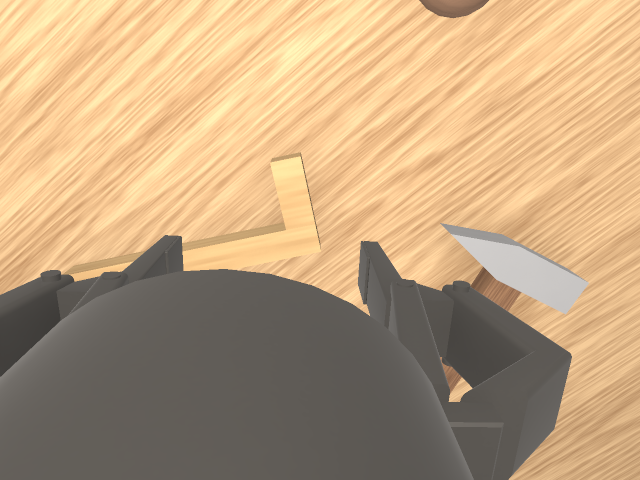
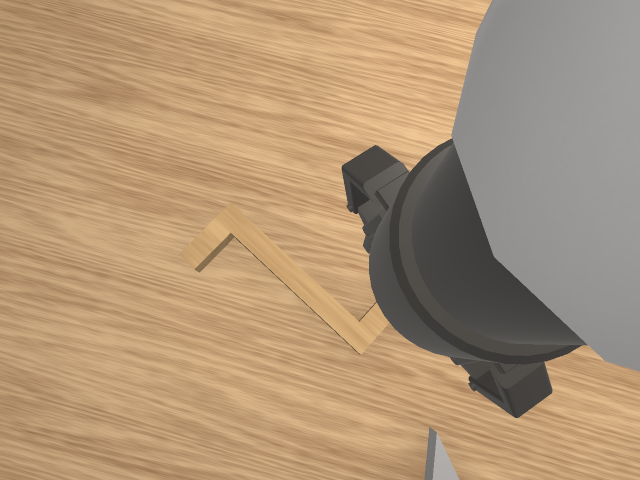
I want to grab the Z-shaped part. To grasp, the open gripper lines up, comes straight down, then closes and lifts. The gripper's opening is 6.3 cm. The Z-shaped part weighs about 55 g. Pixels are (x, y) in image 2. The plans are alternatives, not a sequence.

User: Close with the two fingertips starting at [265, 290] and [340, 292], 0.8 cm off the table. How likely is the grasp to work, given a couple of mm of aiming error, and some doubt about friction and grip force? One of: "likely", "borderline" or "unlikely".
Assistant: likely

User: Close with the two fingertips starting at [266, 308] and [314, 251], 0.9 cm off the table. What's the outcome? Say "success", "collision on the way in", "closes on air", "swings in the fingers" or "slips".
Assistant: success

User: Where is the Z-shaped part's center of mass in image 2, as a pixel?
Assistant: [294, 277]

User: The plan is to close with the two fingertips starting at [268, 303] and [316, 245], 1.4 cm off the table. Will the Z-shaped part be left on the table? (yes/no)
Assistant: no

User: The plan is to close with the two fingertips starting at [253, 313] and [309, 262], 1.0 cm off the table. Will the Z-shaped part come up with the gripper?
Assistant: Yes

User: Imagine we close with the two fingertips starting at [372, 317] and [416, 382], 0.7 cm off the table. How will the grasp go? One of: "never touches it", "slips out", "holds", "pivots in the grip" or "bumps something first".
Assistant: bumps something first
